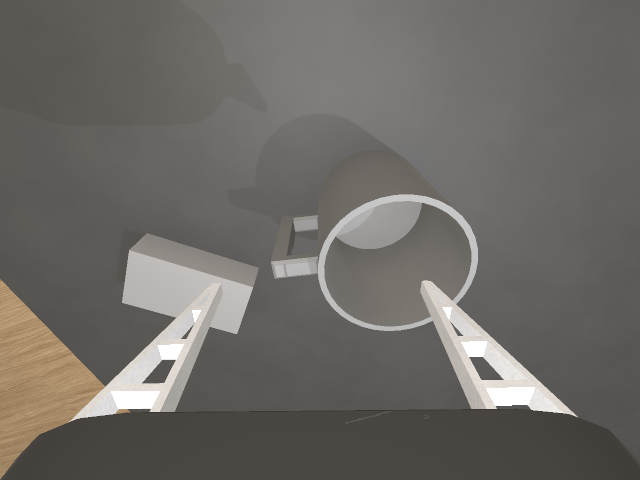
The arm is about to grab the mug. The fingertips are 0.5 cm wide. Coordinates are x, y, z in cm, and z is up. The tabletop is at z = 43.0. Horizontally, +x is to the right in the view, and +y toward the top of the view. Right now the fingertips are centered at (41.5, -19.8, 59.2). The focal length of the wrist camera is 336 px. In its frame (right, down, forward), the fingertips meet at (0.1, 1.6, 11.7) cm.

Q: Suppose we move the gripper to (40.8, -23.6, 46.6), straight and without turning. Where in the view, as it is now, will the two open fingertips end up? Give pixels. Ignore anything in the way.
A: (263, 230) and (357, 229)

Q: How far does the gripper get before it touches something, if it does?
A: About 12.6 cm

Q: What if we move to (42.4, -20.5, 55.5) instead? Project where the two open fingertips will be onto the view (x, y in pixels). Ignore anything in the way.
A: (264, 254) and (417, 252)

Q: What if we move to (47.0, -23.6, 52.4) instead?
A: (356, 274) and (475, 273)

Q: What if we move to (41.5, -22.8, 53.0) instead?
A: (258, 268) and (383, 267)

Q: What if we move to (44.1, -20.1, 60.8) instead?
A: (294, 327) and (518, 325)

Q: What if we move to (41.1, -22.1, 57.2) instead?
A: (232, 305) and (392, 304)

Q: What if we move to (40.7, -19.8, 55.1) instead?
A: (226, 236) and (378, 235)

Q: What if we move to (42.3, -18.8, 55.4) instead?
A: (259, 217) and (418, 216)

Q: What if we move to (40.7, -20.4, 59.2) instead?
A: (201, 301) and (395, 299)
